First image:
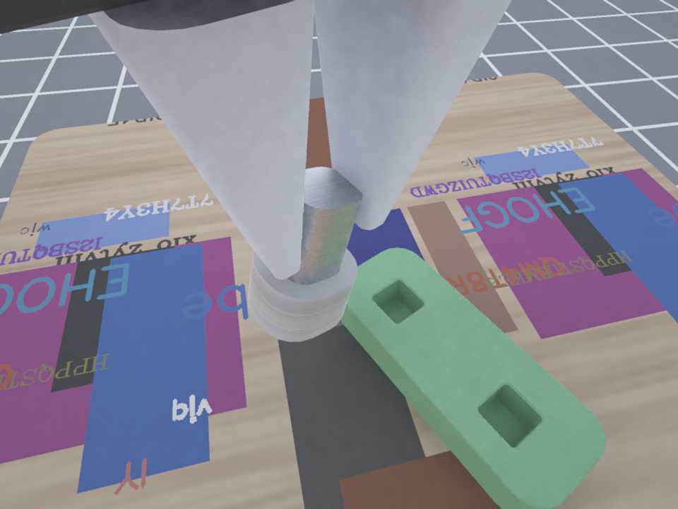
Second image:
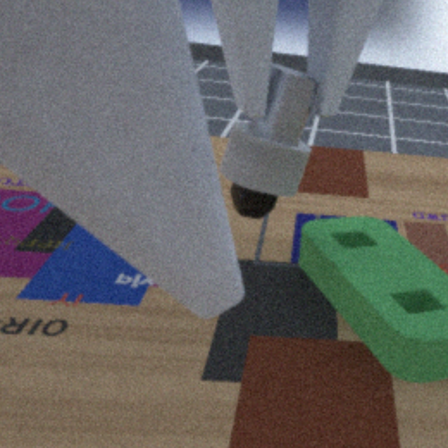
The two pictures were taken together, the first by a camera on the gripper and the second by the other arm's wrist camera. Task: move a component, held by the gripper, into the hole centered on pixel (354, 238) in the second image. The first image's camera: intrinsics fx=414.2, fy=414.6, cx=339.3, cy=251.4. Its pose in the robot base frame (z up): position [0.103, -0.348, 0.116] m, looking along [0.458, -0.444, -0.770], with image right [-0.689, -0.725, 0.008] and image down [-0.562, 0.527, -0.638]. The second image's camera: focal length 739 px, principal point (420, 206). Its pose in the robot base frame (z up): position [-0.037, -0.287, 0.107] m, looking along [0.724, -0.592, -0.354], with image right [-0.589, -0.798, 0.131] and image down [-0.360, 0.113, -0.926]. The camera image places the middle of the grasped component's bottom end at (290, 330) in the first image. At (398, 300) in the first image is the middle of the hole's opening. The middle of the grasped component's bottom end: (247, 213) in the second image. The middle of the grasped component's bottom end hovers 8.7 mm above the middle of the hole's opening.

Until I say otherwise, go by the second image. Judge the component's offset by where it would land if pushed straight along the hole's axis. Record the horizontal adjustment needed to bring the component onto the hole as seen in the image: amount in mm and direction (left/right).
32.7 mm right
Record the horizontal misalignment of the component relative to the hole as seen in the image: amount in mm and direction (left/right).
32.7 mm left
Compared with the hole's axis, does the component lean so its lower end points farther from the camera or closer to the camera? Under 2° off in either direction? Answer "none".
closer
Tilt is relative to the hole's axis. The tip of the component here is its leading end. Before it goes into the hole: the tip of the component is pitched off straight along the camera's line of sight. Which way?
Toward the lens
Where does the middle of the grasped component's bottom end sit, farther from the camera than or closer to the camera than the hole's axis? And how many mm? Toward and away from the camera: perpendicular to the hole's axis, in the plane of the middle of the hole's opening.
closer, 7.3 mm
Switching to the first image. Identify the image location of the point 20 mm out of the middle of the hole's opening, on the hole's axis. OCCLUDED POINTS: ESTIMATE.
(407, 257)
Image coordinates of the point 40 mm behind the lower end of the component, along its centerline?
(320, 203)
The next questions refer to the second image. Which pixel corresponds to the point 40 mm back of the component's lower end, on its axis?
(290, 85)
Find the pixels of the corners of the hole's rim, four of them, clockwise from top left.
(330, 233), (362, 229), (378, 244), (345, 248)
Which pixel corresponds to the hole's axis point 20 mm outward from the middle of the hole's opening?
(360, 179)
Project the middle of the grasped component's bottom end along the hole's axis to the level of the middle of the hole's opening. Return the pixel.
(245, 240)
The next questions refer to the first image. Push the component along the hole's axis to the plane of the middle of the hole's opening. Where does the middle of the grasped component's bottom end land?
(293, 346)
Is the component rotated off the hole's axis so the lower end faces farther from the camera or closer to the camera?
closer
